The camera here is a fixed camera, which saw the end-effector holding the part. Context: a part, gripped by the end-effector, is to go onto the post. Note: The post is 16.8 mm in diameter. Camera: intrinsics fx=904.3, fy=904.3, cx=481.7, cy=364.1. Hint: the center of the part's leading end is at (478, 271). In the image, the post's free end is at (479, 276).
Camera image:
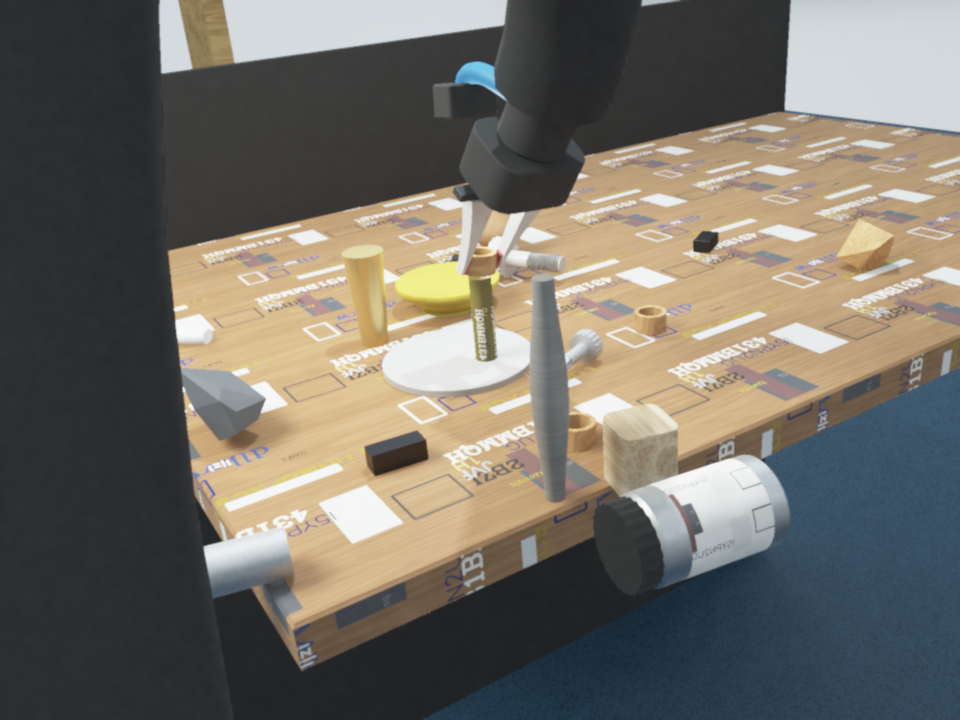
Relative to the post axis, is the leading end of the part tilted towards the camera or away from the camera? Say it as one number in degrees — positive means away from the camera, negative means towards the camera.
-1.2
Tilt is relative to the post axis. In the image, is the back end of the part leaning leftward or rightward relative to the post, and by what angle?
Rightward, 5.4°
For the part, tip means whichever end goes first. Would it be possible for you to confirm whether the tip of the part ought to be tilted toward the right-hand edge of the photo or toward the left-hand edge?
It ought to be tilted toward the right-hand edge.
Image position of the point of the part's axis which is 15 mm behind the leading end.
(479, 251)
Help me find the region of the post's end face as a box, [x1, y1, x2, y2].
[468, 272, 490, 280]
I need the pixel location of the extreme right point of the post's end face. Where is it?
(490, 275)
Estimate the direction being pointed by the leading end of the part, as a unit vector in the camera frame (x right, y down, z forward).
[-0.01, 0.92, 0.40]
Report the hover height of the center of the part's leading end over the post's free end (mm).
3 mm
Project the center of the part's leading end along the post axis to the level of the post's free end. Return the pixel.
(479, 275)
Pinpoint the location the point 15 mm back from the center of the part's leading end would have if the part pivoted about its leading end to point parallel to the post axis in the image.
(477, 252)
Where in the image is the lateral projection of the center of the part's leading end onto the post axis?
(479, 272)
